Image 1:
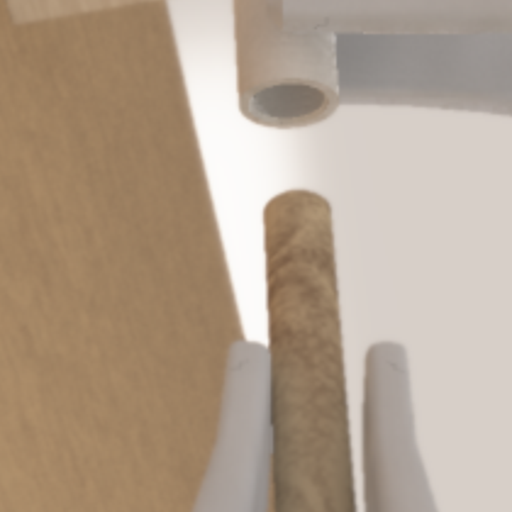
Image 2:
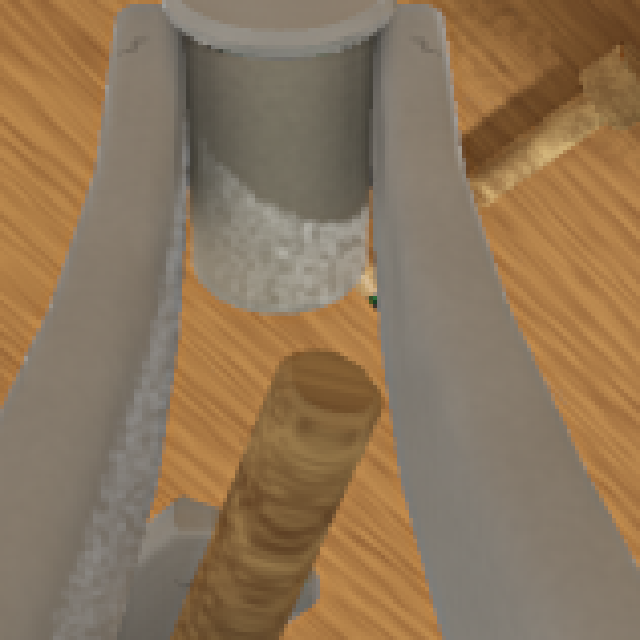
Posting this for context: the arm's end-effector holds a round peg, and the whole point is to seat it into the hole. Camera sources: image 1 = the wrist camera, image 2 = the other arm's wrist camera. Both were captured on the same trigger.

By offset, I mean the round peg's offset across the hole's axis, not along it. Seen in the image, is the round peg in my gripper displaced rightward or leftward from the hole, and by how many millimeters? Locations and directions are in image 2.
Rightward, 4 mm

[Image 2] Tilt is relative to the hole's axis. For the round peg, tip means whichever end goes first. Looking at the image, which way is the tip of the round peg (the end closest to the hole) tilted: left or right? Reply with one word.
right

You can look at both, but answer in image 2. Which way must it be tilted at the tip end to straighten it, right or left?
left
